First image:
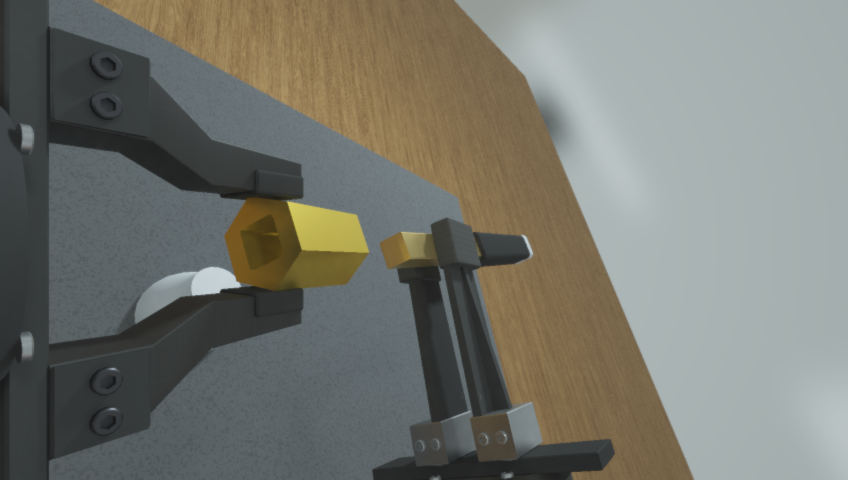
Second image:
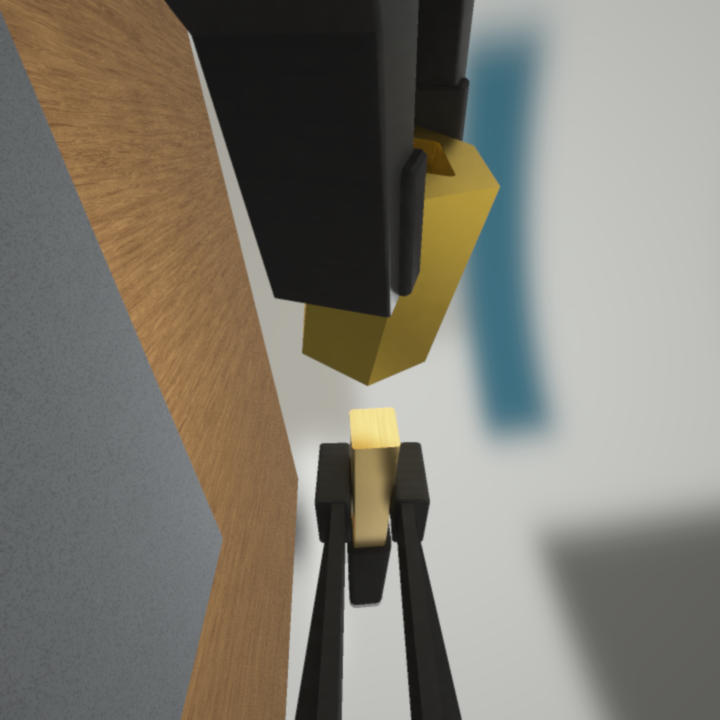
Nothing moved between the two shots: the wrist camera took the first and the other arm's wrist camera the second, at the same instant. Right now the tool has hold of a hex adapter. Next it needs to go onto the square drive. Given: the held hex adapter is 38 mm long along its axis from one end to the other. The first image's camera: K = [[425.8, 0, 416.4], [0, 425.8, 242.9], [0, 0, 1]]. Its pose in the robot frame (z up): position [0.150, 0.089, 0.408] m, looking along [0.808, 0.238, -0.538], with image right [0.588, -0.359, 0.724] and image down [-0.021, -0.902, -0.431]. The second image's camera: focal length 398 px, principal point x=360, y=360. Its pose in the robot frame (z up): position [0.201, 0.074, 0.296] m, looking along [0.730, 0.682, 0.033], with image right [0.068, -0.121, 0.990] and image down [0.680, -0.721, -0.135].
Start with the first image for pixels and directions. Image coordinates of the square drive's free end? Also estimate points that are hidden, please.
x=394, y=250
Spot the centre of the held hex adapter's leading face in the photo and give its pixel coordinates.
x=335, y=246
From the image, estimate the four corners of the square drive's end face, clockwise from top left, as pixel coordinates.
x=379, y=242, x=401, y=231, x=410, y=258, x=387, y=269
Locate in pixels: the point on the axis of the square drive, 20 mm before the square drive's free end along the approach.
x=364, y=250
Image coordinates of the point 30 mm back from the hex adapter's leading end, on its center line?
x=279, y=243
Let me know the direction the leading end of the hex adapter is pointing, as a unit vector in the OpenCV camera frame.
[0.39, 0.04, 0.92]
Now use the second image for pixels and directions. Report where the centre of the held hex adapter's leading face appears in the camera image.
x=362, y=333
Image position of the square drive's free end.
x=374, y=427
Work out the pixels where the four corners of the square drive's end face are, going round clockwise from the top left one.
x=349, y=409, x=394, y=407, x=400, y=446, x=352, y=449
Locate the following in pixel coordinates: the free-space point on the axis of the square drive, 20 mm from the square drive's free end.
x=376, y=379
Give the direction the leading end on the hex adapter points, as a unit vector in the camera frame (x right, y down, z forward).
[-0.16, 0.66, 0.73]
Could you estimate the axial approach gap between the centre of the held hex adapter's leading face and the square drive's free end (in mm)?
32.1 mm
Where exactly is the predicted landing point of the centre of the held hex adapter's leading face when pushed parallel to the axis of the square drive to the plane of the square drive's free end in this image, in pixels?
x=361, y=419
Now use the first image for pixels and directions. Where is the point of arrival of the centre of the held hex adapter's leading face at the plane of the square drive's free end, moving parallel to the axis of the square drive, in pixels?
x=386, y=247
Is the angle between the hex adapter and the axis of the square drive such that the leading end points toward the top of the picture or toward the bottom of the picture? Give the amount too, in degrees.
Down, 1.6°
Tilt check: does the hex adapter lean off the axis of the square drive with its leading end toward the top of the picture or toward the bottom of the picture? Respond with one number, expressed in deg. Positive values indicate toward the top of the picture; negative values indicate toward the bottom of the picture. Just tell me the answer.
-1.6
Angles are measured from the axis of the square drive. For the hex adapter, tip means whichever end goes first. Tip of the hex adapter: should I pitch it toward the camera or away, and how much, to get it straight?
Toward, 8.9°
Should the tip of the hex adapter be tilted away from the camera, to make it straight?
No
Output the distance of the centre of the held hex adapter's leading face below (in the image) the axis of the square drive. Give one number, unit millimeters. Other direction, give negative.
-1.5
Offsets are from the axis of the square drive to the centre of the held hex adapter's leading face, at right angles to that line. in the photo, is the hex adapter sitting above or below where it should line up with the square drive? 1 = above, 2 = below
1
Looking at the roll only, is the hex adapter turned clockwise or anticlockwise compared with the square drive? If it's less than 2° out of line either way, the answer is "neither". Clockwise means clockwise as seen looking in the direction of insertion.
neither
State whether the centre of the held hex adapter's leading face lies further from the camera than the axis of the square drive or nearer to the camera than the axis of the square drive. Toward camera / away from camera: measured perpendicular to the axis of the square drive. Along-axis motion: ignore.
Further
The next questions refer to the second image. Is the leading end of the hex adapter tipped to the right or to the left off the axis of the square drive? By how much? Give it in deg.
Left, 9.0°
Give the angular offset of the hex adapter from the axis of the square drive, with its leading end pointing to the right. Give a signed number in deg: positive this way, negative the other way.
-9.0
